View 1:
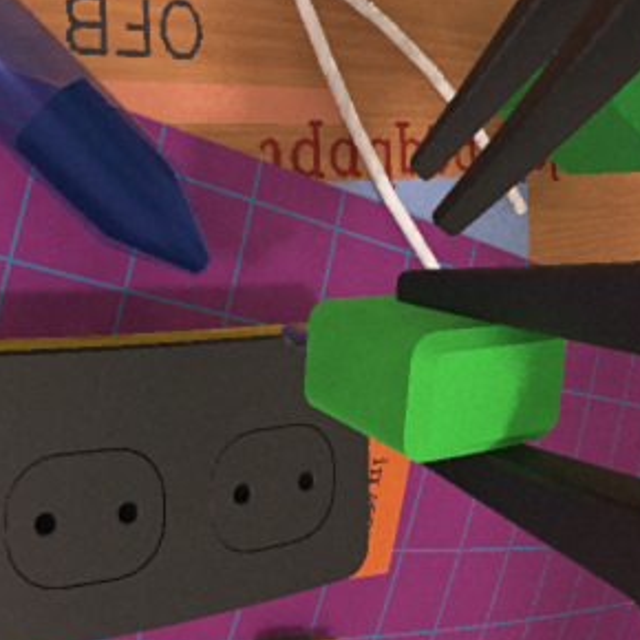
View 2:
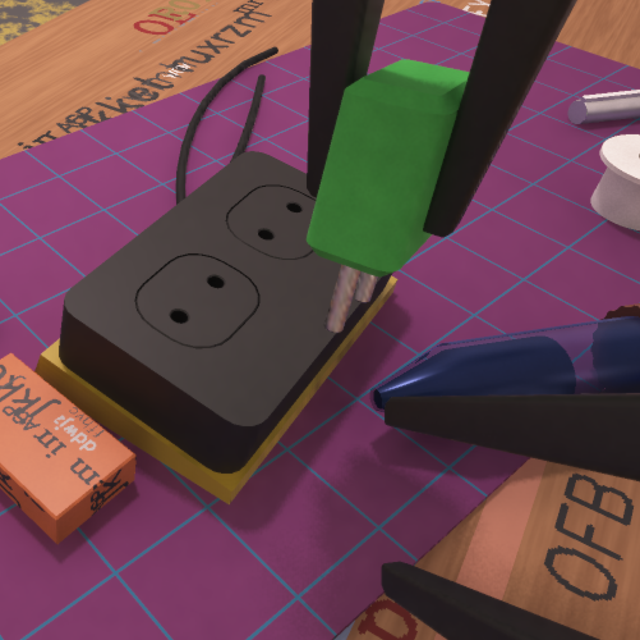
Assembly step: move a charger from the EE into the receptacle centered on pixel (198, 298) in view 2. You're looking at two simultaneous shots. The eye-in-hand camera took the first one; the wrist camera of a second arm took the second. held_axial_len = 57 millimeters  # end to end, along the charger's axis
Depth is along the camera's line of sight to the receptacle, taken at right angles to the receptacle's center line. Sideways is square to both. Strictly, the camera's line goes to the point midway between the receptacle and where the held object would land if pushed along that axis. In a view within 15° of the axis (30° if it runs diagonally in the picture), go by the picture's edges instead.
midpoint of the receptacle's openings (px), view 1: x=276, y=487
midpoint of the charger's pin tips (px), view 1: x=328, y=329
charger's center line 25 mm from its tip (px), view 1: x=392, y=353
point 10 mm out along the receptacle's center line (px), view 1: x=302, y=494
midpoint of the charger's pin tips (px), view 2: x=347, y=313
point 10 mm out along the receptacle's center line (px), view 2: x=205, y=272
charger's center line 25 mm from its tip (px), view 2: x=376, y=219
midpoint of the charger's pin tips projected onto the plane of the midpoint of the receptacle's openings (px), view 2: x=319, y=368
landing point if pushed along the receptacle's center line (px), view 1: x=268, y=329
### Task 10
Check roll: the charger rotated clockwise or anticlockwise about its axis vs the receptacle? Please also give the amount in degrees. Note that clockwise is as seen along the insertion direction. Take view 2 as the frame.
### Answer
0°
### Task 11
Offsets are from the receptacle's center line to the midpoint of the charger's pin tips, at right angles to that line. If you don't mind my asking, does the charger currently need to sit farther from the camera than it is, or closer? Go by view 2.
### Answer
farther
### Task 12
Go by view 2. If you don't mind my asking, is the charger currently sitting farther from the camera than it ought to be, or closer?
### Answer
closer
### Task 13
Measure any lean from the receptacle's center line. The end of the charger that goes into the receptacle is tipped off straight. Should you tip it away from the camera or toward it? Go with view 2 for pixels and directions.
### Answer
away
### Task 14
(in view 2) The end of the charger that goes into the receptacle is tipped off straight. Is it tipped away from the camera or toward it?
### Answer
toward
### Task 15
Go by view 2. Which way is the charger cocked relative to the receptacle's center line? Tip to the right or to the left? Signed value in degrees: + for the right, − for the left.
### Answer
7
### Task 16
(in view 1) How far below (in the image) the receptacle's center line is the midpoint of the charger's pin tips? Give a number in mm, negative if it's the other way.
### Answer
-37
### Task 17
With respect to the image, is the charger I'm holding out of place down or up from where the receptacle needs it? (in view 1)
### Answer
up
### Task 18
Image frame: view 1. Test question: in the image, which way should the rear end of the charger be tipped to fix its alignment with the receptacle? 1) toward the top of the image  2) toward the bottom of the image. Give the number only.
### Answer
1
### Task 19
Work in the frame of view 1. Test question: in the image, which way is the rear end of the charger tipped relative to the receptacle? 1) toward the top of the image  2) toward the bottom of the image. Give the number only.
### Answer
2
